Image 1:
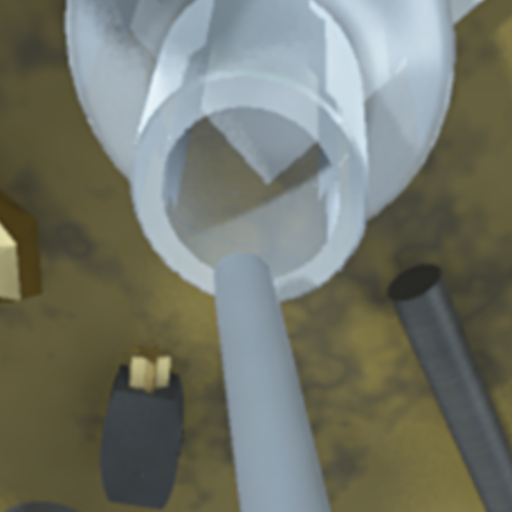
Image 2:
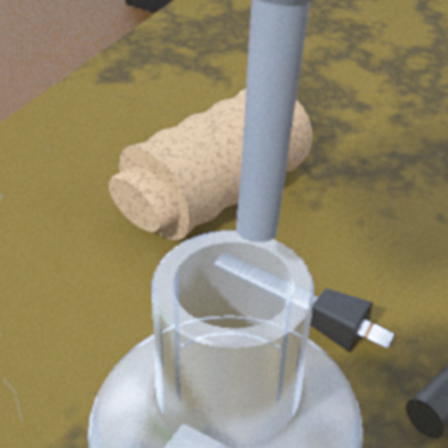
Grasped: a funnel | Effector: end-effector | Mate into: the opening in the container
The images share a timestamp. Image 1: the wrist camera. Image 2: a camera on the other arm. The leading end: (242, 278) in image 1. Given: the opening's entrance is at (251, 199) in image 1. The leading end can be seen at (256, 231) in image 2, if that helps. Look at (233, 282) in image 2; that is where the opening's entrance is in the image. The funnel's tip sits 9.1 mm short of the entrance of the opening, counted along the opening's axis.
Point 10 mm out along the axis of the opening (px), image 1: (245, 255)
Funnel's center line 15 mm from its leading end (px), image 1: (263, 393)
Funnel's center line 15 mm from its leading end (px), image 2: (267, 126)
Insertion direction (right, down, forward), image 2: [-0.09, 0.78, 0.63]
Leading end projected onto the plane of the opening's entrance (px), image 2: (253, 281)
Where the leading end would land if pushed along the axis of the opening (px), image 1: (247, 227)

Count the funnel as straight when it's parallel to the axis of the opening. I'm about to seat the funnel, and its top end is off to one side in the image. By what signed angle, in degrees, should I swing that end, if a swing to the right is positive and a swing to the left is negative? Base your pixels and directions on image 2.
-2°

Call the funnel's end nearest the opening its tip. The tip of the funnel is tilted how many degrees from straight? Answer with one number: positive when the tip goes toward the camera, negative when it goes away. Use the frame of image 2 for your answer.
+10°

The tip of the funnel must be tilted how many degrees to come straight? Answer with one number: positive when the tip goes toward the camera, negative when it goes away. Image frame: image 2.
-10°

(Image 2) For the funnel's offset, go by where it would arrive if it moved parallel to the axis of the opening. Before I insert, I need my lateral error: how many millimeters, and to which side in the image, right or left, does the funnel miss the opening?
3 mm, right

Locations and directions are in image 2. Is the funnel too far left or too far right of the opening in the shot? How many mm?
Right, 3 mm

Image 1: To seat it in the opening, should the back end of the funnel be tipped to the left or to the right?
left

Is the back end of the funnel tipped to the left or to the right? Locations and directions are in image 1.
right

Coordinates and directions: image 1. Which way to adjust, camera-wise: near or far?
Near.

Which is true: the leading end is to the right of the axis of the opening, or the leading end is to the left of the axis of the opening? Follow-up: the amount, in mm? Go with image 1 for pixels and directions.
0 mm
